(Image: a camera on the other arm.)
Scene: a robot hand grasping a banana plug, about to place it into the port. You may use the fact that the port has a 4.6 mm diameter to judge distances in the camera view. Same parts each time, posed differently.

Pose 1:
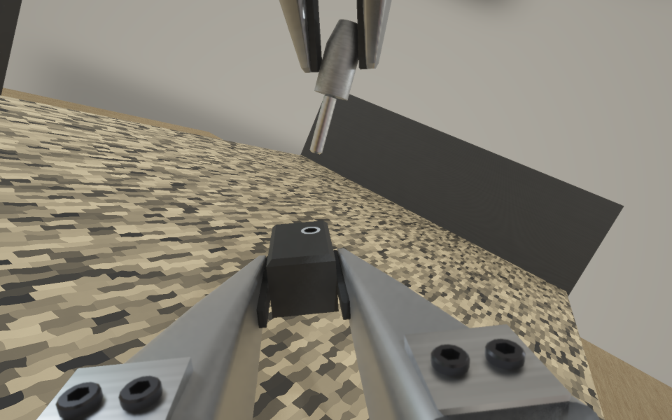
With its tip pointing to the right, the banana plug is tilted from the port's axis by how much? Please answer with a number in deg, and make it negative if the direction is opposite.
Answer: -19

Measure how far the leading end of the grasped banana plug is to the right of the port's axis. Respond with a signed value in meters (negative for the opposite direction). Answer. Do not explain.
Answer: 0.0035

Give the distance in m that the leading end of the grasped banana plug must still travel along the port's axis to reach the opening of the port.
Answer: 0.0277 m

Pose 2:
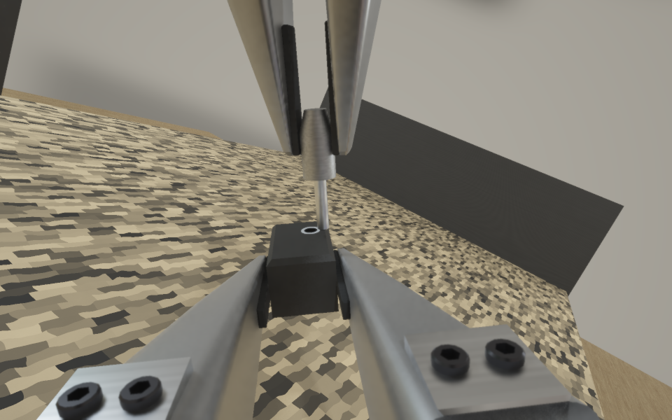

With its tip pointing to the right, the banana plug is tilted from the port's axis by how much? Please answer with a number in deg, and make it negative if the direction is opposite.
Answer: 0

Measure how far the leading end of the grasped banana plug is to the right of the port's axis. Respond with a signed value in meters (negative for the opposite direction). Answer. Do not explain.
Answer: 0.0044

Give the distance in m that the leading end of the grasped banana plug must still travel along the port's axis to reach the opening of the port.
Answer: 0.0019 m

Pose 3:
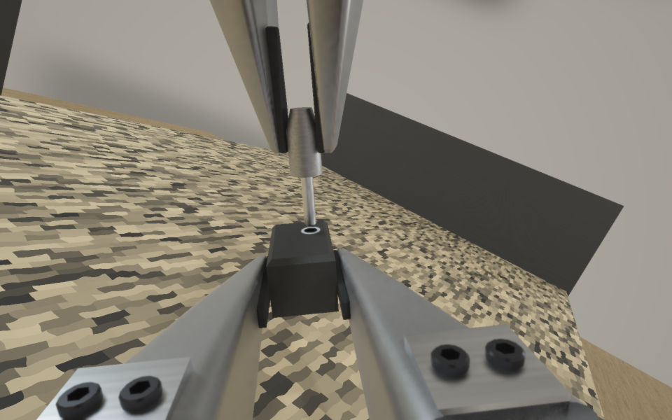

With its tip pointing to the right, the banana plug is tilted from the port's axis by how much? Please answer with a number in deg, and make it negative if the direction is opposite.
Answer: 0

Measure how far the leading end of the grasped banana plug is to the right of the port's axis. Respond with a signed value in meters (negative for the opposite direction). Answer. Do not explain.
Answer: 0.0001

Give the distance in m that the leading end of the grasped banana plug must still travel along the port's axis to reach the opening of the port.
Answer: 0.0022 m

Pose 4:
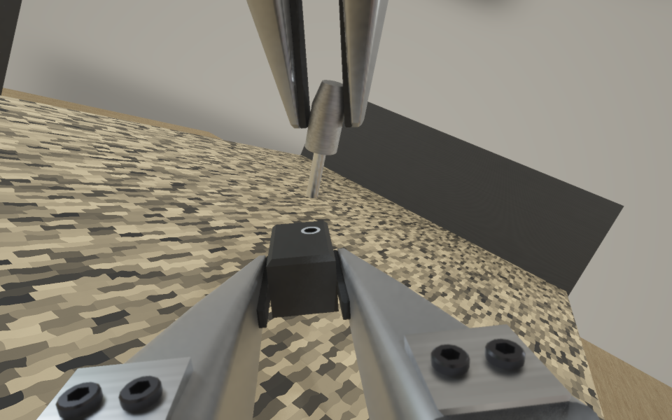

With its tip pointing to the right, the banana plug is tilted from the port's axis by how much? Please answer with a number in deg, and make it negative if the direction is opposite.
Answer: -13

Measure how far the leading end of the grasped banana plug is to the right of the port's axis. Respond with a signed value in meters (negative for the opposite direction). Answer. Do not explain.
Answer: 0.0013

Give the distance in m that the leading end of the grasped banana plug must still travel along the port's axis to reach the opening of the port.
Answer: 0.0109 m

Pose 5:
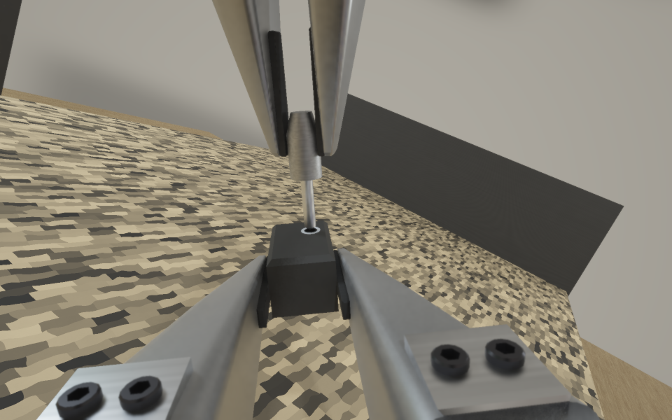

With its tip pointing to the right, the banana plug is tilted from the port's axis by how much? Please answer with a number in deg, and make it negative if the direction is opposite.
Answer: 0

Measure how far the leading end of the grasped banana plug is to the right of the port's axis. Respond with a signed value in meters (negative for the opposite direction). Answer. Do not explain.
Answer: 0.0000

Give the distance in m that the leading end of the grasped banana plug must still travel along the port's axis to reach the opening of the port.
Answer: 0.0010 m
